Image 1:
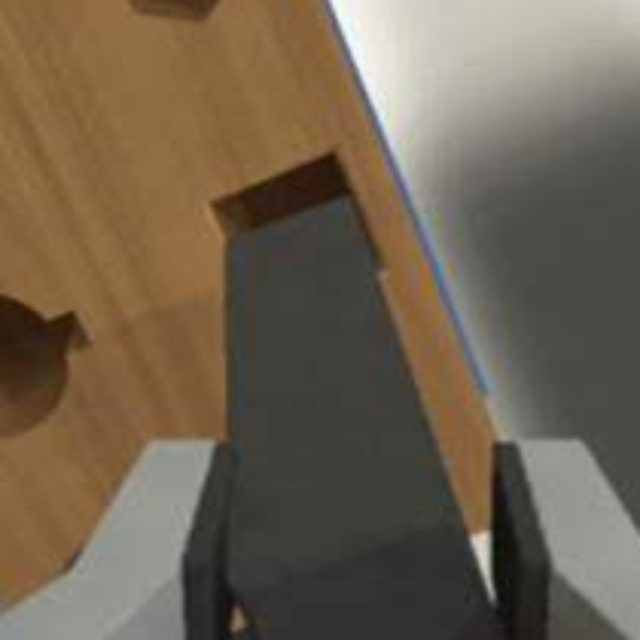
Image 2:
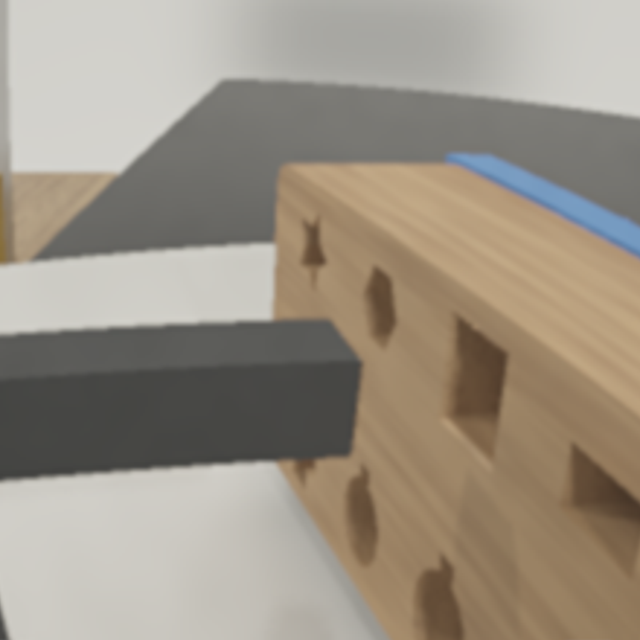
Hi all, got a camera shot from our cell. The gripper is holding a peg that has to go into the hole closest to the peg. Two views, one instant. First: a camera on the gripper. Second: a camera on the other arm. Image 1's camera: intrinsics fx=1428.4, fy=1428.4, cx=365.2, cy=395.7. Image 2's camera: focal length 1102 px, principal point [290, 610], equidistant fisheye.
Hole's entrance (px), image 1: [298, 238]
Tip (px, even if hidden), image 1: [309, 276]
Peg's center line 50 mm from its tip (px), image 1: [333, 401]
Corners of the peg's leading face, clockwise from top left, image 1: [230, 242], [346, 200], [385, 309], [273, 349]
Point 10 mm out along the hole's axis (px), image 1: [301, 258]
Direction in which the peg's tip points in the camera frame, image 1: [-0.10, -0.37, 0.92]
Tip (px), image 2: [343, 386]
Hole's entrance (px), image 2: [471, 388]
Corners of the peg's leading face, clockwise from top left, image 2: [334, 323], [363, 362], [352, 451], [325, 407]
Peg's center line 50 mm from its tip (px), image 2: [77, 400]
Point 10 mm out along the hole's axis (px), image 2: [425, 391]
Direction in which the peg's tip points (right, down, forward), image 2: [0.96, -0.09, 0.25]
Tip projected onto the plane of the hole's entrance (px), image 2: [466, 378]
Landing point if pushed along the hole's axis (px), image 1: [299, 223]

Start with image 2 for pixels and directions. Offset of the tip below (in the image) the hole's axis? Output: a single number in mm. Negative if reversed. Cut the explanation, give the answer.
-2.1

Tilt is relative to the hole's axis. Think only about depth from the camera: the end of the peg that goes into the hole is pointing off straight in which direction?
Toward the camera

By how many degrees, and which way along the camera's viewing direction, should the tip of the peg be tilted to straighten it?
1.9° away from the camera

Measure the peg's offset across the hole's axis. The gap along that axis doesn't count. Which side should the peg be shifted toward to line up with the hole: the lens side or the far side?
the lens side

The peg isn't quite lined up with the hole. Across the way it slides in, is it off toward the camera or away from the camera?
away

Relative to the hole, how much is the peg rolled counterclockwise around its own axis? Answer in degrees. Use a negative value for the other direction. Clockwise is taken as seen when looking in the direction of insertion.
-3.0

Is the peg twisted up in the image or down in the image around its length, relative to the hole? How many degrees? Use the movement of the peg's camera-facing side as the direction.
Down, 3.0 degrees

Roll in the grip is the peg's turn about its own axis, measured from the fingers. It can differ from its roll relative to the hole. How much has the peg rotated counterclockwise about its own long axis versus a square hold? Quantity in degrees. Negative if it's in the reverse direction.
18.9

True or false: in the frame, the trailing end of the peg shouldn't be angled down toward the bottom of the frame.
False

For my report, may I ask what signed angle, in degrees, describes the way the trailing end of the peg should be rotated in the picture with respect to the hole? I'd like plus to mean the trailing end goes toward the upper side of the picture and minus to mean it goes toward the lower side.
-1.9°
